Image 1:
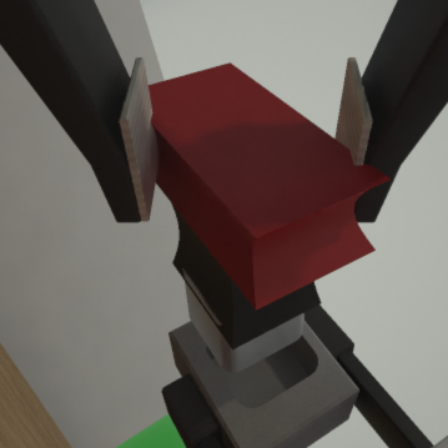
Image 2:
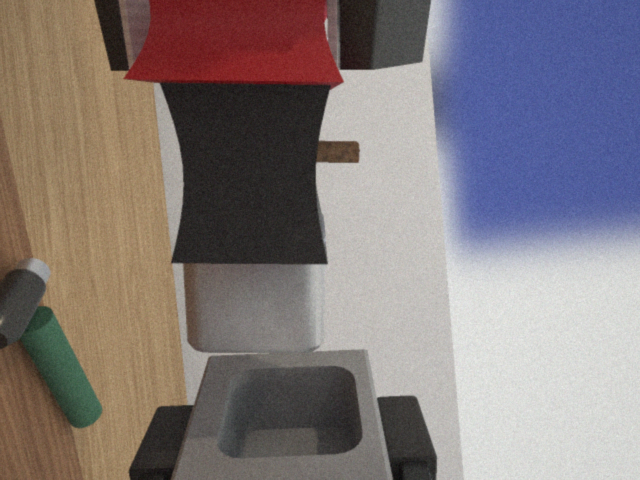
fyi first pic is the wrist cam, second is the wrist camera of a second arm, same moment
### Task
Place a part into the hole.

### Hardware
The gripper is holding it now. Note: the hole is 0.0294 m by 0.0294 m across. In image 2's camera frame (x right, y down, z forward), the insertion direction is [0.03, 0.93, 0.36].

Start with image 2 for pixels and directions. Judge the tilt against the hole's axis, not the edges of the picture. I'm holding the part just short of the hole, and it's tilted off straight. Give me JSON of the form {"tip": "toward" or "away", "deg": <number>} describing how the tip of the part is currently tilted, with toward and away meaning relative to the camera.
{"tip": "toward", "deg": 6}

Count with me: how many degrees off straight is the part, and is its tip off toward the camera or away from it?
6 degrees, toward the camera.

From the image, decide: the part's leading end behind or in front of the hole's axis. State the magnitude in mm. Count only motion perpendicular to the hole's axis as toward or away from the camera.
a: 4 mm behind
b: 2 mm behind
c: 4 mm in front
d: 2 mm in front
b

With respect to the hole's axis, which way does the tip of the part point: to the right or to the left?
Left

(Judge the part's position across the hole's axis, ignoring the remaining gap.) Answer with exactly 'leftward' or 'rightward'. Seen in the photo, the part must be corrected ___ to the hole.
rightward

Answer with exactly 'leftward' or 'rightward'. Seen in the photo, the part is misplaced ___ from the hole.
leftward

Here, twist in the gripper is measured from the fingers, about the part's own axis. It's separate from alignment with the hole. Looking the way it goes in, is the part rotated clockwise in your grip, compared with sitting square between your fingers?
No

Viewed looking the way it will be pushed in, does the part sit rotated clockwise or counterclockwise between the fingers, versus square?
counterclockwise

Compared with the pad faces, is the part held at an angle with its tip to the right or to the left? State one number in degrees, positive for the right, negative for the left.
+1
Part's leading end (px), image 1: (244, 325)
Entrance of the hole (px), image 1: (260, 351)
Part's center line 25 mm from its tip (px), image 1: (243, 265)
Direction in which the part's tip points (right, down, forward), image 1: [0.01, 0.76, 0.65]
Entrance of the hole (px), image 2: (291, 406)
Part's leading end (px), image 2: (260, 325)
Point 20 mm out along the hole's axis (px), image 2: (285, 325)
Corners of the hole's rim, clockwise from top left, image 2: (232, 369), (353, 364), (365, 452), (212, 459)
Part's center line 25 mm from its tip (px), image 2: (258, 206)
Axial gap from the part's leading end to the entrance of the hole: 20 mm
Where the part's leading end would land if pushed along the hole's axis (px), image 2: (267, 404)
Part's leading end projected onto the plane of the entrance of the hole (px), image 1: (245, 357)

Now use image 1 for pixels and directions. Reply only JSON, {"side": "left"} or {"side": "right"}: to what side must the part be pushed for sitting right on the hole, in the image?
{"side": "right"}

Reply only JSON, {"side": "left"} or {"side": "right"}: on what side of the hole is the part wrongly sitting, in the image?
{"side": "left"}
